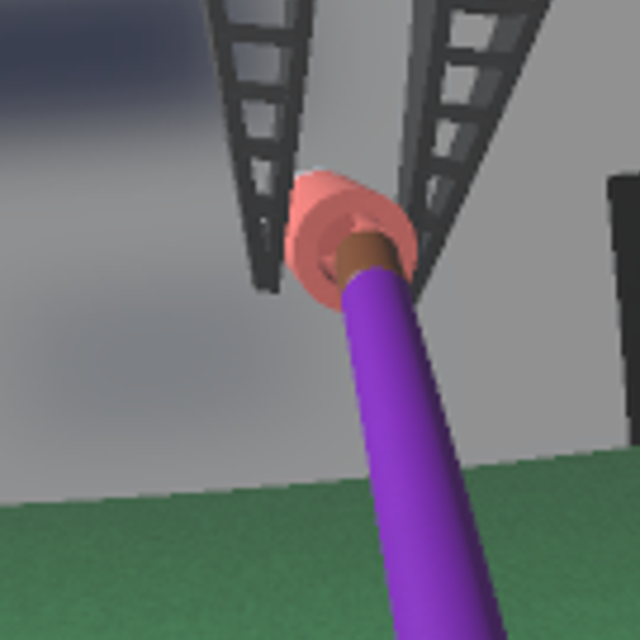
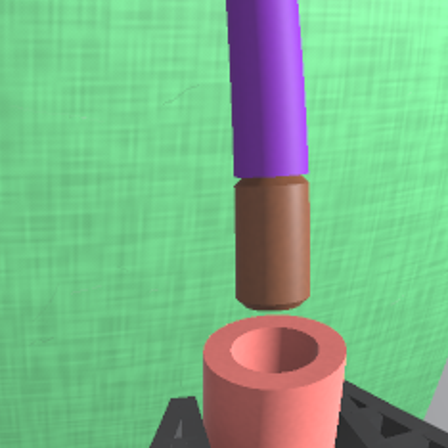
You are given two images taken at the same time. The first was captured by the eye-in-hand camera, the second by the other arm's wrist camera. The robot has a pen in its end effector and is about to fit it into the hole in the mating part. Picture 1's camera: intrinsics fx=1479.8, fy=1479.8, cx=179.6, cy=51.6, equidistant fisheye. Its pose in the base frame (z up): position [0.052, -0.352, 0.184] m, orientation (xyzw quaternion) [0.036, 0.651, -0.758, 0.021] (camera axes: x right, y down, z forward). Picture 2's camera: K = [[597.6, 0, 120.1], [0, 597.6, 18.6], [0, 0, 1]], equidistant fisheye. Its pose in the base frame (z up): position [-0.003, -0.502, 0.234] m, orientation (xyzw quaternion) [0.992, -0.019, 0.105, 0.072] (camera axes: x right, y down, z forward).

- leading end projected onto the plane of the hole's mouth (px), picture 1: (359, 251)
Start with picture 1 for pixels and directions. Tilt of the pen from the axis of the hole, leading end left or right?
right
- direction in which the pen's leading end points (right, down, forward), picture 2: [0.02, 0.97, -0.23]
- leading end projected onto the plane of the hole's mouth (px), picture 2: (271, 349)
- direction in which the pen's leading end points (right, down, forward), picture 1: [0.04, -0.22, 0.97]
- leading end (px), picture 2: (273, 304)
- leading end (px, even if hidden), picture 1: (366, 257)
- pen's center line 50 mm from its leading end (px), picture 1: (407, 436)
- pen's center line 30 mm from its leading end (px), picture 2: (264, 42)
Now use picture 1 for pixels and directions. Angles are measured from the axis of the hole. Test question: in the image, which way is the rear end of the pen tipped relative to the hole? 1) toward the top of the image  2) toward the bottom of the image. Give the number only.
2
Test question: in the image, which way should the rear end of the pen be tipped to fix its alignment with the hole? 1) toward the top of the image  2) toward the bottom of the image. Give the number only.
1
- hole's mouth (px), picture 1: (355, 251)
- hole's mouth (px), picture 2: (275, 348)
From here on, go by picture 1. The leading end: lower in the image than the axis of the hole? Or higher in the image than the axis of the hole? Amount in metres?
0.0000 m
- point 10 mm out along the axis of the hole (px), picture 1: (366, 261)
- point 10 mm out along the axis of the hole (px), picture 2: (278, 274)
